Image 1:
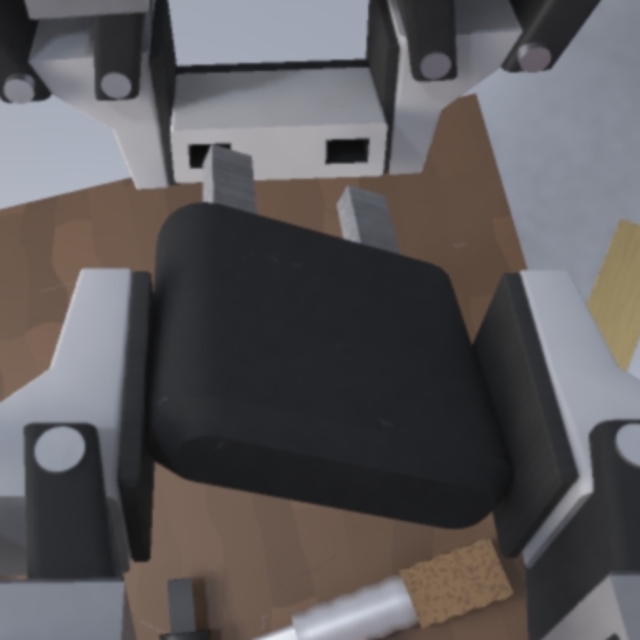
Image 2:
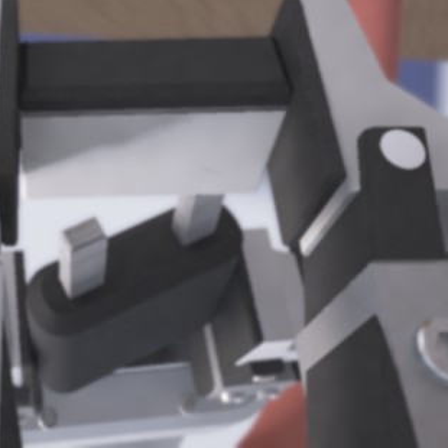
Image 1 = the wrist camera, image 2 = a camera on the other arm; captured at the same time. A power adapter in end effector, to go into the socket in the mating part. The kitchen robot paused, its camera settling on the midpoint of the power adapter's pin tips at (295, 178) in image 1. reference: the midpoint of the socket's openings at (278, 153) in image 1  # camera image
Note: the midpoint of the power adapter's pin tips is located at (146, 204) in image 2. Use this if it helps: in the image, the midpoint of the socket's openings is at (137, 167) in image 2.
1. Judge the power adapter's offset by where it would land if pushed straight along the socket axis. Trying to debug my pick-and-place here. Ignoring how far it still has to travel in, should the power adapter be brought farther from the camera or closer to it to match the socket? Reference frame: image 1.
Farther
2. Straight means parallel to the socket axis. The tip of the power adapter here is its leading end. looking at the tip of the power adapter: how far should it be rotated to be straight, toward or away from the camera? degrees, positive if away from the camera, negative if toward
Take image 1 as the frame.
+2°
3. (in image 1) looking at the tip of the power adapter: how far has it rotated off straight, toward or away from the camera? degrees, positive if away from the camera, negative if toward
-2°
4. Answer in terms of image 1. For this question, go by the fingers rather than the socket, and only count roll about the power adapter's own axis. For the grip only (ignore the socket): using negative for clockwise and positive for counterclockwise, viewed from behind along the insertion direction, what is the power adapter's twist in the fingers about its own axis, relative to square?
-19°
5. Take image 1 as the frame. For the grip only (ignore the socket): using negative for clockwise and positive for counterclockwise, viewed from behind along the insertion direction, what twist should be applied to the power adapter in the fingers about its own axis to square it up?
19°
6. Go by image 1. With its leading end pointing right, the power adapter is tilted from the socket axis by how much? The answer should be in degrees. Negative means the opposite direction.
-1
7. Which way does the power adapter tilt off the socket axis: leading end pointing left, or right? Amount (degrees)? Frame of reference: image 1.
1 degree left
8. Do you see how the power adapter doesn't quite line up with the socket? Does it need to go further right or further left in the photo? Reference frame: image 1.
It needs to go further left.
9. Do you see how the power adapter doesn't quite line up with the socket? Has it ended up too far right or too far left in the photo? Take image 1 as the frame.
It's ended up too far right.
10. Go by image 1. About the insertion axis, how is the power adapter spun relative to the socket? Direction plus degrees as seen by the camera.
CW 23°
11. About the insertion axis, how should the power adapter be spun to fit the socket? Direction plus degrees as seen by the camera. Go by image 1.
CCW 23°
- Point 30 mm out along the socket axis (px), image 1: (289, 272)
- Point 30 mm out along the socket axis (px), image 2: (123, 261)
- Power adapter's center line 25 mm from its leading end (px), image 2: (135, 272)
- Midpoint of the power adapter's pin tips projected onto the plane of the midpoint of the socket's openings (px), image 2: (151, 172)
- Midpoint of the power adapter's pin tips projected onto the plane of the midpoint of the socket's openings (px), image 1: (291, 147)
